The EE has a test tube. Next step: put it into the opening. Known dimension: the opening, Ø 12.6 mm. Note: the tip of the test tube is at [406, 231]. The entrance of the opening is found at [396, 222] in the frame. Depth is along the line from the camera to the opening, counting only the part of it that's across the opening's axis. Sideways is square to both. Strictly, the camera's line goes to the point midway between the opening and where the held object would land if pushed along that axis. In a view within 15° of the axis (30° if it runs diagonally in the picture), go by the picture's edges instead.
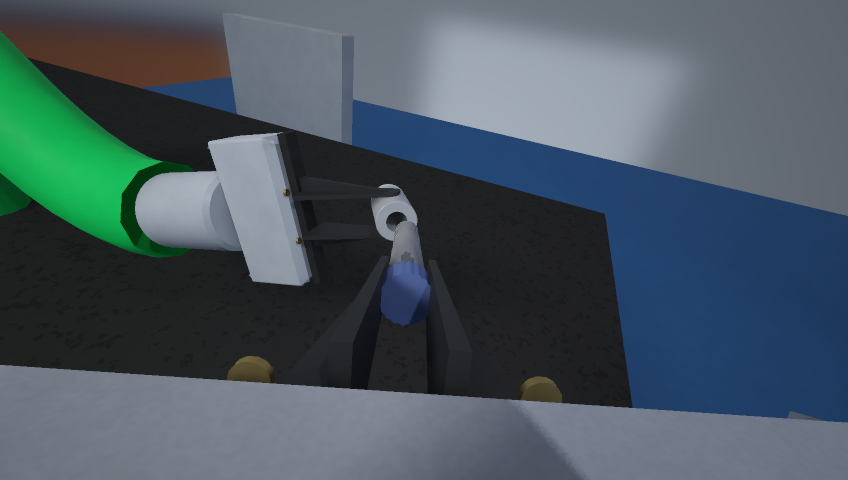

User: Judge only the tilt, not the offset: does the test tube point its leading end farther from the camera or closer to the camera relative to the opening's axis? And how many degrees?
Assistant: farther, 12°

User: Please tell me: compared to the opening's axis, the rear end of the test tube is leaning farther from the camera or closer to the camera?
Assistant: closer

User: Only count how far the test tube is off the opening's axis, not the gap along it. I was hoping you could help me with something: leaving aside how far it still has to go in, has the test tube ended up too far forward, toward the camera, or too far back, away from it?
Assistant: forward

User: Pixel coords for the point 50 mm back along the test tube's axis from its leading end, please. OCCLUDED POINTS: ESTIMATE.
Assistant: [406, 258]

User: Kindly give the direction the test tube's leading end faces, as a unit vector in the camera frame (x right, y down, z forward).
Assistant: [-0.05, -0.22, 0.97]

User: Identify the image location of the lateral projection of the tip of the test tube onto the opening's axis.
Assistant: [403, 238]

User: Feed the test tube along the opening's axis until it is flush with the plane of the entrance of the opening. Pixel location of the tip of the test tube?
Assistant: [399, 216]
